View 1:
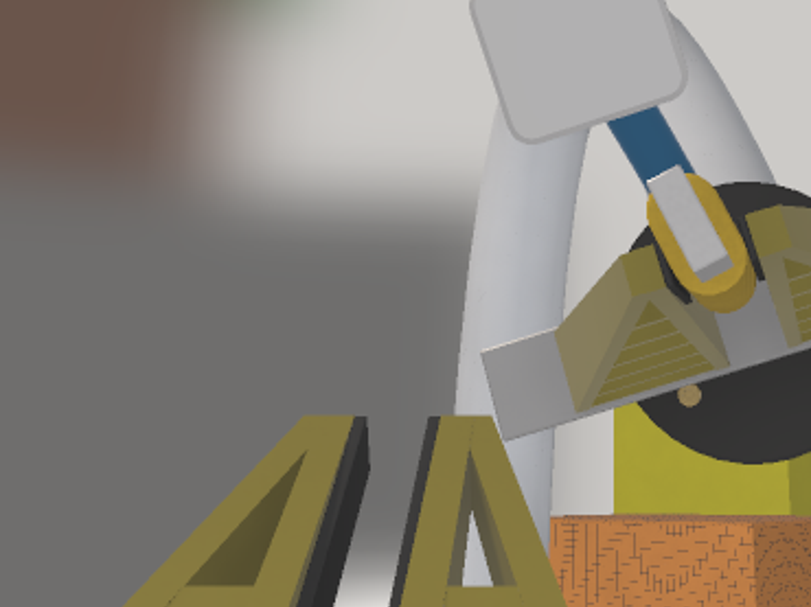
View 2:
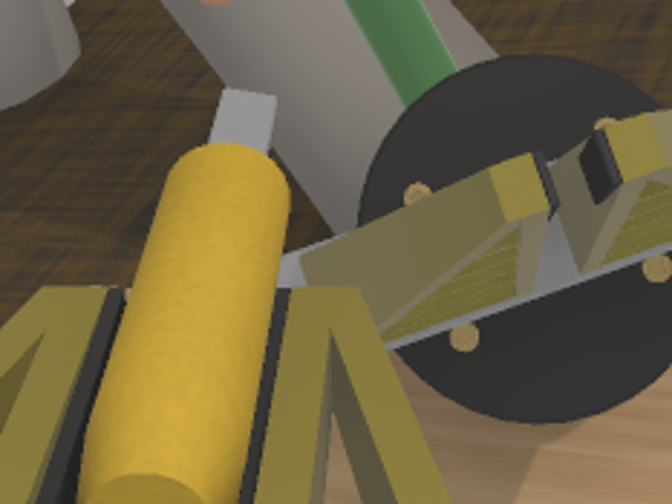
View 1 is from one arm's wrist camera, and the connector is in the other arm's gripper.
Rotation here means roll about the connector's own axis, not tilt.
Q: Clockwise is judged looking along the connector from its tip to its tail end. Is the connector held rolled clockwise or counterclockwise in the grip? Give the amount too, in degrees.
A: counterclockwise, 11°
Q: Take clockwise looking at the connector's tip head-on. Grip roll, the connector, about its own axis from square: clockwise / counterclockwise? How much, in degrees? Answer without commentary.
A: counterclockwise, 11°
